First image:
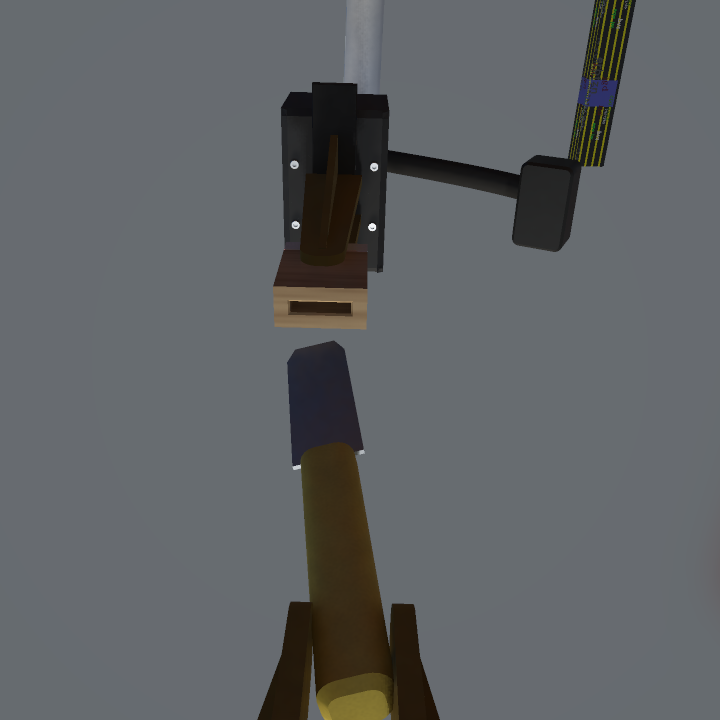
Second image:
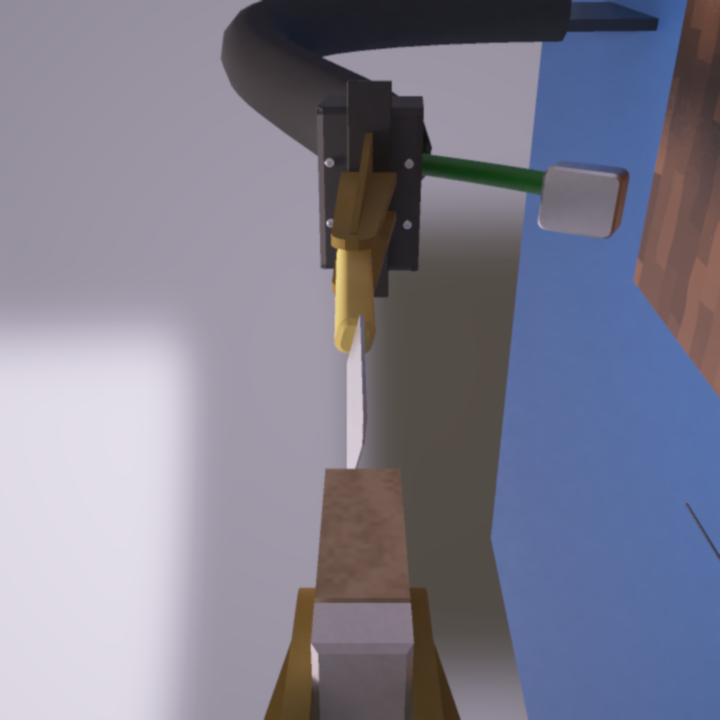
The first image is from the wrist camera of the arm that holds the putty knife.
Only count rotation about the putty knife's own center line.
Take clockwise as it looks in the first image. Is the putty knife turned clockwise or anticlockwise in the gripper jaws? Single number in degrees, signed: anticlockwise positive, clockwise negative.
+13
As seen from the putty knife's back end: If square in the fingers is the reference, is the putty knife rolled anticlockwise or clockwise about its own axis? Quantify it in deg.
13° anticlockwise
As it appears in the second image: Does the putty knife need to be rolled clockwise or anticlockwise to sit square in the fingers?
Anticlockwise
